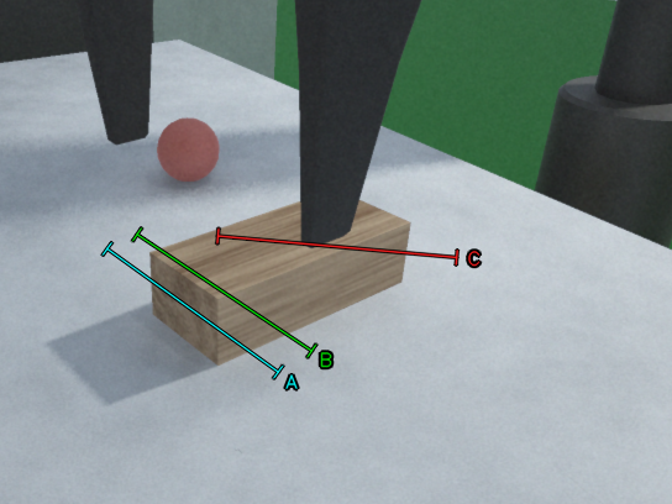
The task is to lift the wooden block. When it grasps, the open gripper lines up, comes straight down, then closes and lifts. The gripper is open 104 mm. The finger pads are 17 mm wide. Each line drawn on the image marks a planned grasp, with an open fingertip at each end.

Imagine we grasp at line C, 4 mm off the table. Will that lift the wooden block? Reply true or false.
false
